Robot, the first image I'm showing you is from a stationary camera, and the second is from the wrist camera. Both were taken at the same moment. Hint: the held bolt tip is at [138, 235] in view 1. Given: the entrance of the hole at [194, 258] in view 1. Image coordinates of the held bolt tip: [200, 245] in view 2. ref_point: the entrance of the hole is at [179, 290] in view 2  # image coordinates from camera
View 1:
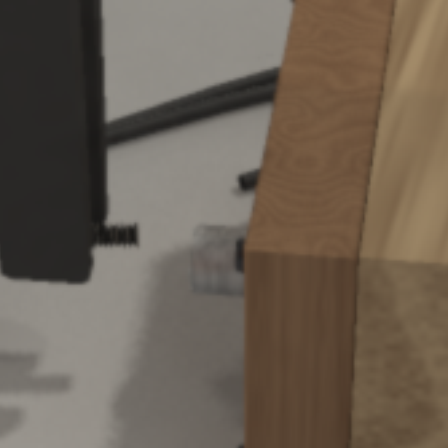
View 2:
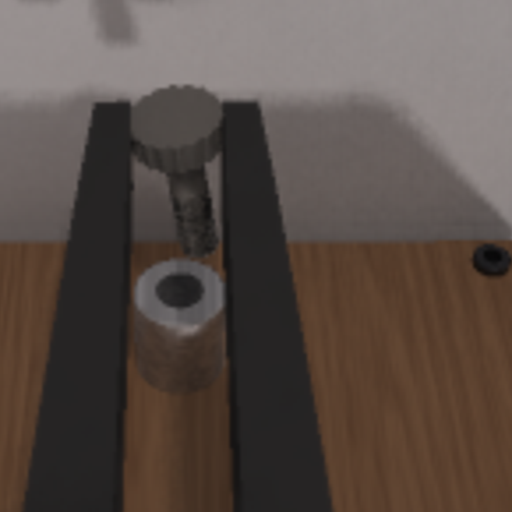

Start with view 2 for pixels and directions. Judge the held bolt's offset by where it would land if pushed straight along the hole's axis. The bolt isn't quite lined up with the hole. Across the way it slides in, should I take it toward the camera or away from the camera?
away
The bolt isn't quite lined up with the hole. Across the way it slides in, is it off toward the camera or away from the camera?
toward
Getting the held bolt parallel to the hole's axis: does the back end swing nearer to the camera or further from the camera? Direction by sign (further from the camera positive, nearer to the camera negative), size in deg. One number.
0.7
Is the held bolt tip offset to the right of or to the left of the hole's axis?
Right
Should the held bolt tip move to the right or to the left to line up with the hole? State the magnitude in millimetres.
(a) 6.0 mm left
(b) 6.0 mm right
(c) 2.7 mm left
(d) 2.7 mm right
c
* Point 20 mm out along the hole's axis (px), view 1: [85, 250]
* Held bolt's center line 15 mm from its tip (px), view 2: [183, 159]
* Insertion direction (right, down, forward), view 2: [0.00, 0.81, 0.59]
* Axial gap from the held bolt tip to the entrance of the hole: 10.5 mm
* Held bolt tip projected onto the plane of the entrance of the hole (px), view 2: [199, 302]
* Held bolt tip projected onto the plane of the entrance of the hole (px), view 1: [196, 239]
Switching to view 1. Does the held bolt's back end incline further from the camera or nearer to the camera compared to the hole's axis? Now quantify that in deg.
Nearer, 6.9°
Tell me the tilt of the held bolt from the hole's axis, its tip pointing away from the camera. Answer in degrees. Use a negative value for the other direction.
6.9
